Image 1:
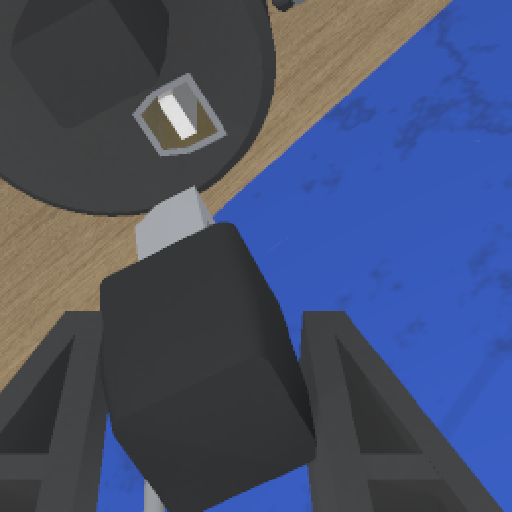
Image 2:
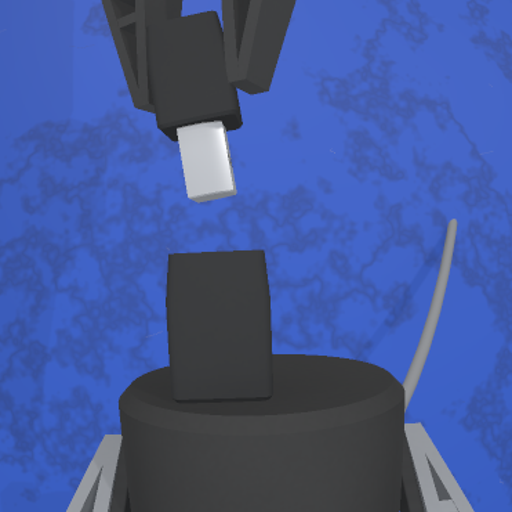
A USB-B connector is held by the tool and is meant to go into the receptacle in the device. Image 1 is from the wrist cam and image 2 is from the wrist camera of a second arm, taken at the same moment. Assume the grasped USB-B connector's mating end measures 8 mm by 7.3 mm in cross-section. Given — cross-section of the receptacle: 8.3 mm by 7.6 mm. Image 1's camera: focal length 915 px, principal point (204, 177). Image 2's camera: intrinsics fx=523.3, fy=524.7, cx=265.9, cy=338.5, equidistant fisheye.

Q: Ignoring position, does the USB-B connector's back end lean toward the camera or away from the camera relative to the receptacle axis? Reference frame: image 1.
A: Toward

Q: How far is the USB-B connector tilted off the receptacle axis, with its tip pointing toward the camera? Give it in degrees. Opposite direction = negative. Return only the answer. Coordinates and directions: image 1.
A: -5

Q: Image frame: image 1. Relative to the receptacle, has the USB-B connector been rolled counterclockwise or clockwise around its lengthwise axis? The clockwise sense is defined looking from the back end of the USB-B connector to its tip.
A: Clockwise

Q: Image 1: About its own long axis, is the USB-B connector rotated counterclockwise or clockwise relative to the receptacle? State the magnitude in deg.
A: 3° clockwise

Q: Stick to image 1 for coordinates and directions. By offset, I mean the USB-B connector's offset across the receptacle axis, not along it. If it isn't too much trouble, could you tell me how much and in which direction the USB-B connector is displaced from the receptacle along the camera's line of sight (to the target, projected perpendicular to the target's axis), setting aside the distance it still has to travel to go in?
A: 2 mm toward the camera

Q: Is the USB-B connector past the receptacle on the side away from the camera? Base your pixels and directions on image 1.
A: No

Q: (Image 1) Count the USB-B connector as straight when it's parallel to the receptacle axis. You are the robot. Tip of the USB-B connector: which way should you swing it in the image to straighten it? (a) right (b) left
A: a

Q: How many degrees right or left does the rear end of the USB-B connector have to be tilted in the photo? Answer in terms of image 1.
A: 6° left.
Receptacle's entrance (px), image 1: (177, 119)
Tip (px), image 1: (179, 231)
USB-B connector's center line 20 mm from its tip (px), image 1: (201, 349)
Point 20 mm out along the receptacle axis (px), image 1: (172, 200)
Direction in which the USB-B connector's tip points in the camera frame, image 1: [-0.11, -0.43, 0.90]
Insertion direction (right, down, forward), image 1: [0.00, -0.50, 0.87]
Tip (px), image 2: (214, 196)
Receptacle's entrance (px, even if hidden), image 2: (230, 366)
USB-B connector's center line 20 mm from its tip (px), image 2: (195, 85)
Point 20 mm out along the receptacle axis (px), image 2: (226, 248)
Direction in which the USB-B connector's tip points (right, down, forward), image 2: [0.17, 0.97, 0.16]
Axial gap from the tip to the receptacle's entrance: 2.9 cm
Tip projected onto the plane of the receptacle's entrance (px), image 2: (220, 367)
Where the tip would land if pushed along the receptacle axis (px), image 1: (184, 108)

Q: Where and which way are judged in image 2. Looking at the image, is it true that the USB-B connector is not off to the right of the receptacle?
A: Yes
